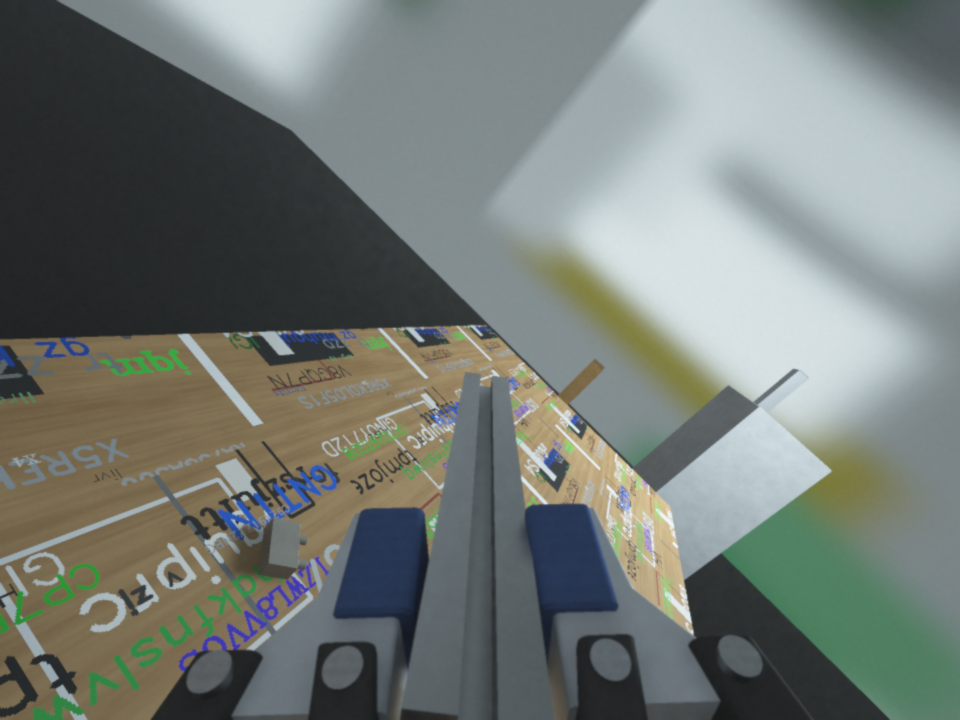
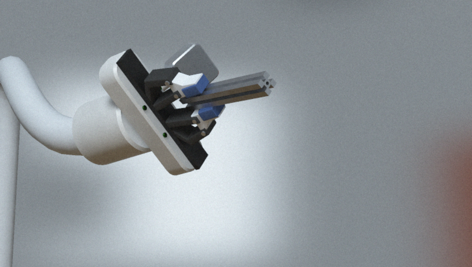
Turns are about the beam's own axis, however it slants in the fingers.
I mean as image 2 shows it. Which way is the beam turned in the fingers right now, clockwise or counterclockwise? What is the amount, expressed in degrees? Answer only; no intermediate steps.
counterclockwise, 8 degrees

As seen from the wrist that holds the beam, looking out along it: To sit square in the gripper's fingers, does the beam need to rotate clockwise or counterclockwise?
counterclockwise

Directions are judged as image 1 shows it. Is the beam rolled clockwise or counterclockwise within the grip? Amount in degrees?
clockwise, 8 degrees
